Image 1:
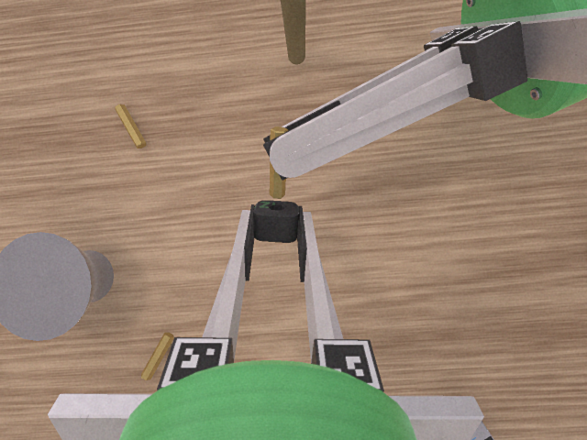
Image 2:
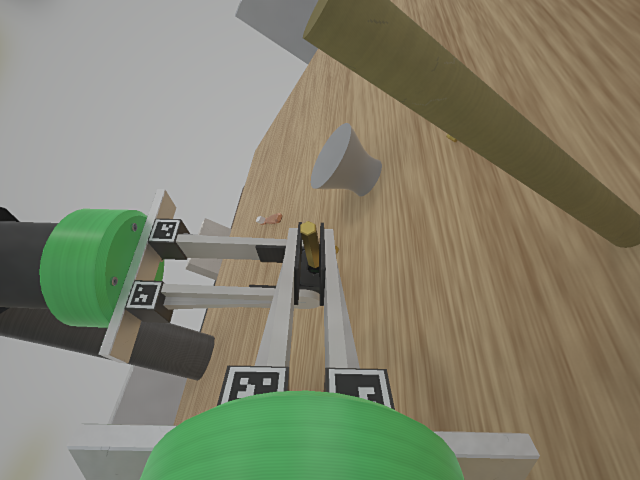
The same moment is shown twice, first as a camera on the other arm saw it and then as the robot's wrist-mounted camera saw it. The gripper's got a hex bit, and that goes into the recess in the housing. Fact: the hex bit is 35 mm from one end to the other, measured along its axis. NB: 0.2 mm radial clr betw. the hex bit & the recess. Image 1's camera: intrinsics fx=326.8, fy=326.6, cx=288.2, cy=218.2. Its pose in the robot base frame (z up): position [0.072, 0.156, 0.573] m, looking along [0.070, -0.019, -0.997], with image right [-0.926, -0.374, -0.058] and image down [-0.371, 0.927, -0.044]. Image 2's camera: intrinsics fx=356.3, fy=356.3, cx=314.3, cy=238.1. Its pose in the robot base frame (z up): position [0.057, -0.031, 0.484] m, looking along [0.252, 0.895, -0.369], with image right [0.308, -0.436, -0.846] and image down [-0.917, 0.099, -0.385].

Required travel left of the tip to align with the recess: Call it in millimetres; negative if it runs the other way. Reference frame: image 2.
+0.1

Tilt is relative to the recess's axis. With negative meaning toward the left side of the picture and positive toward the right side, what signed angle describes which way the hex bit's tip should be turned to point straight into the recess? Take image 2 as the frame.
-7°

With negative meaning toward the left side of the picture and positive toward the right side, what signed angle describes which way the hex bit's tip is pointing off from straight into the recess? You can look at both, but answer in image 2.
+7°

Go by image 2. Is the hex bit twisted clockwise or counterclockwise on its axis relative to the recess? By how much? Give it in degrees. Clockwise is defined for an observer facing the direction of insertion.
counterclockwise, 6°

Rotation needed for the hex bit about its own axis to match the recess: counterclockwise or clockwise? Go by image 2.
clockwise

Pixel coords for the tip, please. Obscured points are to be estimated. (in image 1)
(277, 195)

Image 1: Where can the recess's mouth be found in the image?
(277, 206)

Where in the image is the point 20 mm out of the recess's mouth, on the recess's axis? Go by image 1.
(278, 169)

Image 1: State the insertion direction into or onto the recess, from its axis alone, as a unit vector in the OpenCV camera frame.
[-0.04, 0.89, 0.46]

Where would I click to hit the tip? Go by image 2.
(315, 261)

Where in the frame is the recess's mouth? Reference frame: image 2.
(314, 266)

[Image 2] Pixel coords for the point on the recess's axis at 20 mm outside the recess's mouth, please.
(315, 249)

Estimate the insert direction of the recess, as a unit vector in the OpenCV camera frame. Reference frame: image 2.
[-0.02, 0.51, 0.86]

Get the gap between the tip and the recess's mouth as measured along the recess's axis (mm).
6.1 mm

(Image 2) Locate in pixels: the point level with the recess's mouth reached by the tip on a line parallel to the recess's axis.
(315, 266)

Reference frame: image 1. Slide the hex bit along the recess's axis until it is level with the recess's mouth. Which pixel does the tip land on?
(276, 206)

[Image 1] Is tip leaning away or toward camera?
away

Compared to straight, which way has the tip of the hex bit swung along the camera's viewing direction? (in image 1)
Away from the camera
